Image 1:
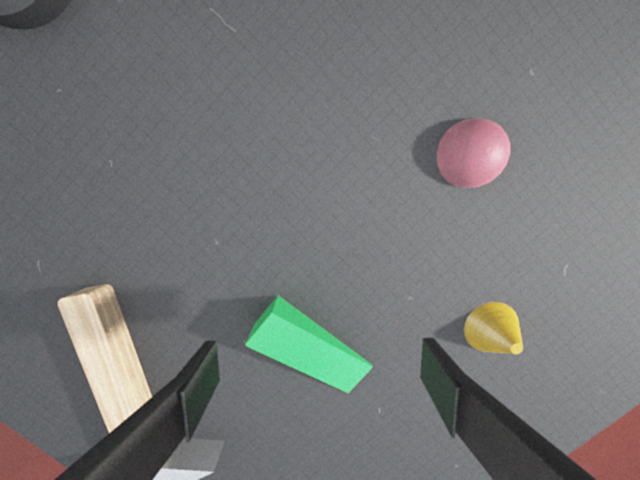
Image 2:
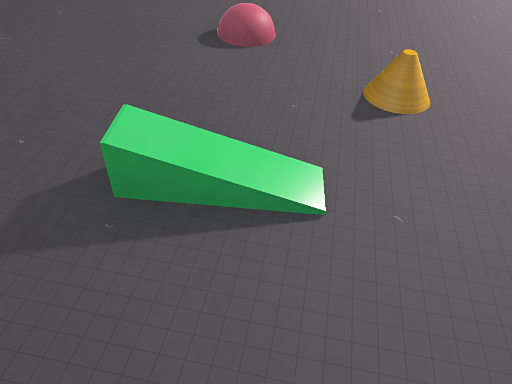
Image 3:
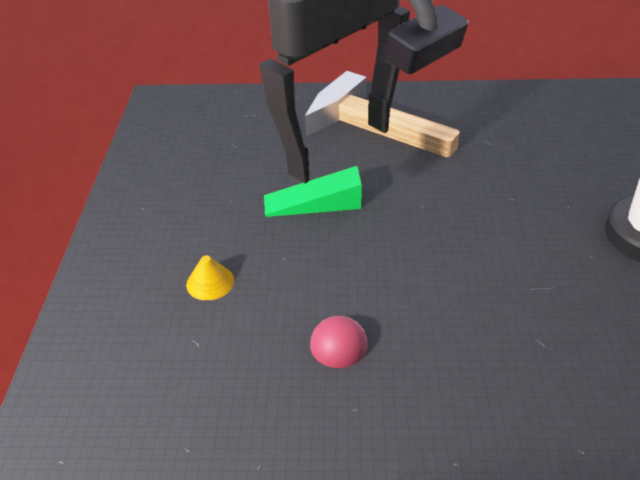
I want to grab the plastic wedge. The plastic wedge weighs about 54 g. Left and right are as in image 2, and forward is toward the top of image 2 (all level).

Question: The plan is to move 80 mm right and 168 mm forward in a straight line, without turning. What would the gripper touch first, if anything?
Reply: Nothing
